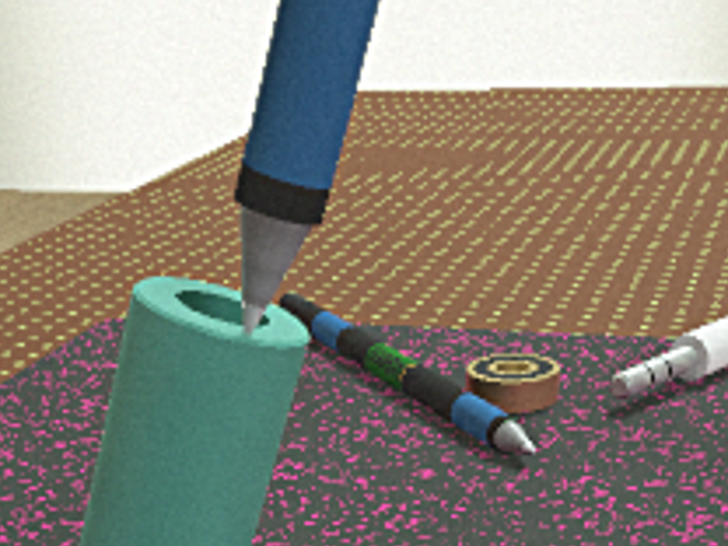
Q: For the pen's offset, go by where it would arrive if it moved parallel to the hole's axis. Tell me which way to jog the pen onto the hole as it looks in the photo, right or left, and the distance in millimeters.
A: Left, 2.8 millimeters

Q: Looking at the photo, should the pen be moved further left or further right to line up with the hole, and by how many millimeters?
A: Further left, 2.8 mm

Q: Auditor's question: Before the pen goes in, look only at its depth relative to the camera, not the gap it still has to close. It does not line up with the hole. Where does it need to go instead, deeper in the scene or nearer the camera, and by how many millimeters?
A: Deeper in the scene, 6.6 mm

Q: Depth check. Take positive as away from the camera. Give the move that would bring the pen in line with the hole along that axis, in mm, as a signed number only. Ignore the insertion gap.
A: +6.6
